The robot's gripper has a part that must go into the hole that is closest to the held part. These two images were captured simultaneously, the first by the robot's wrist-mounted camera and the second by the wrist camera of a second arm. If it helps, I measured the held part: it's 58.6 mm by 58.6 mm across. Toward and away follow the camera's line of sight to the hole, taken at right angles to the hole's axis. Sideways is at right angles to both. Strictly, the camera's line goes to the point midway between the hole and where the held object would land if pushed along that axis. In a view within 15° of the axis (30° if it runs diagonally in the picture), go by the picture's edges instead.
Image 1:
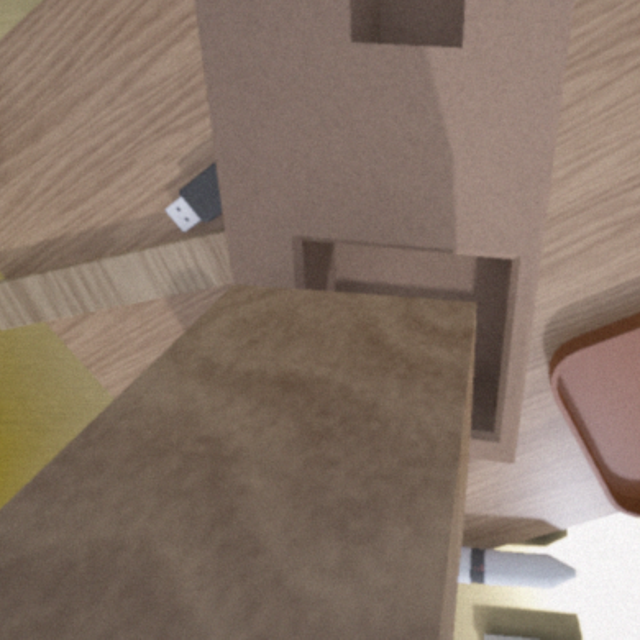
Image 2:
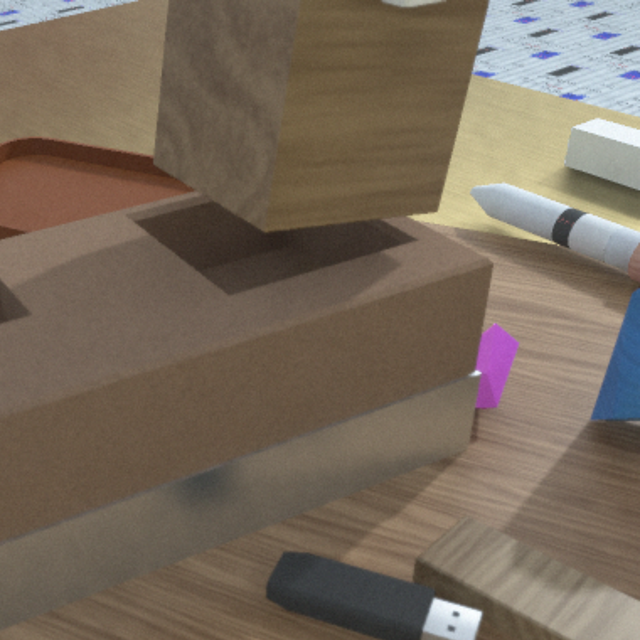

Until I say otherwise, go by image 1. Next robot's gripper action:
Swing the part's back end 4° left and 8° closer to the camera, pivoting on its leading end. Shift the part 5.5 mm right and 5.9 mm closer to the camera. Then push it straight in.

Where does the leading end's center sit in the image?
(363, 382)

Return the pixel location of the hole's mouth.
(402, 345)

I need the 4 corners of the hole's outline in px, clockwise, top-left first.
(298, 242), (512, 261), (494, 437), (311, 414)

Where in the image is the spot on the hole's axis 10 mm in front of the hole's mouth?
(393, 365)

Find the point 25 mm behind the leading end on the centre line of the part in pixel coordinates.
(329, 468)

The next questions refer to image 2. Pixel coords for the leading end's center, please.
(290, 188)

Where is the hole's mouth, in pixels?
(264, 226)

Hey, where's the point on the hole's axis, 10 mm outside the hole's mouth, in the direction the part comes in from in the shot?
(265, 195)

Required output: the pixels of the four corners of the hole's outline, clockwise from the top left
(132, 215), (291, 175), (408, 239), (231, 290)

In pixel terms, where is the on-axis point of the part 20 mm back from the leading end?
(302, 118)

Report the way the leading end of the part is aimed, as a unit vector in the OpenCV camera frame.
[-0.07, 0.86, 0.50]

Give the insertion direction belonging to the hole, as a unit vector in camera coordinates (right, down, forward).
[0.06, 0.82, 0.57]

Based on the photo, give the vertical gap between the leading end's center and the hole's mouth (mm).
13.8

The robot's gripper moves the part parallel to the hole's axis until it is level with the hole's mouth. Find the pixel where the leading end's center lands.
(288, 232)

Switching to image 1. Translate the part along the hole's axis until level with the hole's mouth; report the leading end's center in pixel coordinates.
(378, 353)
